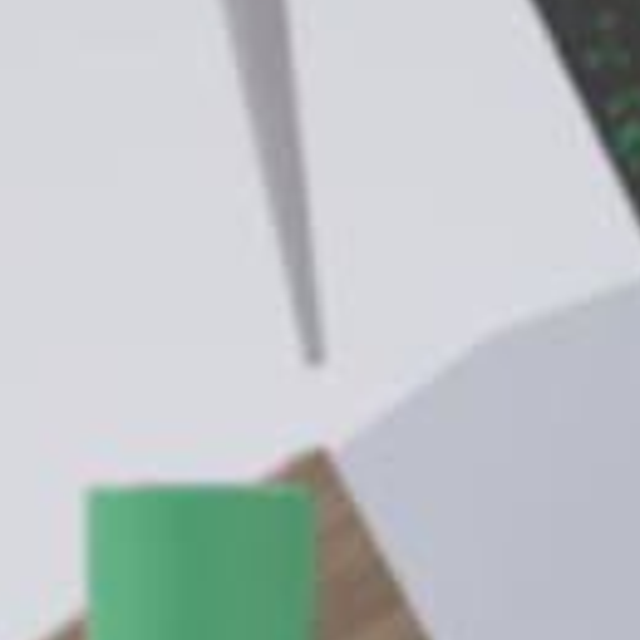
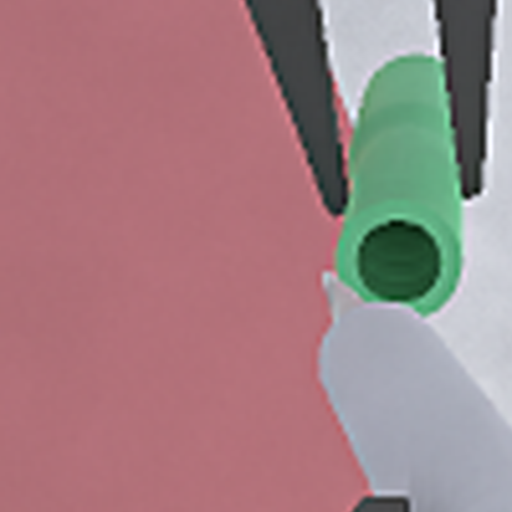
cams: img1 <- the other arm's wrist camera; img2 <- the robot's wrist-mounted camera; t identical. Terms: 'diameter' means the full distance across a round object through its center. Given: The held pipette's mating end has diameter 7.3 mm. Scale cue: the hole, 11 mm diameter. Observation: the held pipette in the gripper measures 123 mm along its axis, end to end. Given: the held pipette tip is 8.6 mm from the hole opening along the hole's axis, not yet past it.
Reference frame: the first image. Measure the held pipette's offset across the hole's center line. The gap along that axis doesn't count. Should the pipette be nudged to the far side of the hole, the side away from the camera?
Yes
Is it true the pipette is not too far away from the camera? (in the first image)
Yes
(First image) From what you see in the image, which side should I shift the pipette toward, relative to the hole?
The left
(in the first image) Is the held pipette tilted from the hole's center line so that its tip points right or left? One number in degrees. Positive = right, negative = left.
10
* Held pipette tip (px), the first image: (315, 366)
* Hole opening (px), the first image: (196, 487)
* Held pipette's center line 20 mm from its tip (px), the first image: (266, 73)
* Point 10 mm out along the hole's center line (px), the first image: (196, 346)
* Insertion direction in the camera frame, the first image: [0.00, 0.99, 0.17]
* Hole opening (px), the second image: (399, 261)
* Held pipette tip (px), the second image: (328, 277)
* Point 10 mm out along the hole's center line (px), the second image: (396, 282)
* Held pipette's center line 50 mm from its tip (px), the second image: (381, 363)
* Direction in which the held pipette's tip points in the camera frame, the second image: [-0.22, -0.21, 0.95]
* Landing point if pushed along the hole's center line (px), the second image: (332, 260)
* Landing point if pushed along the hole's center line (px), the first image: (314, 488)
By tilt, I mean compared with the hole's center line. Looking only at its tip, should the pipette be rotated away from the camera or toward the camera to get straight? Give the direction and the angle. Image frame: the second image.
Toward the camera, 7°
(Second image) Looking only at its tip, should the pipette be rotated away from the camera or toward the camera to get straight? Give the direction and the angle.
Toward the camera, 7°
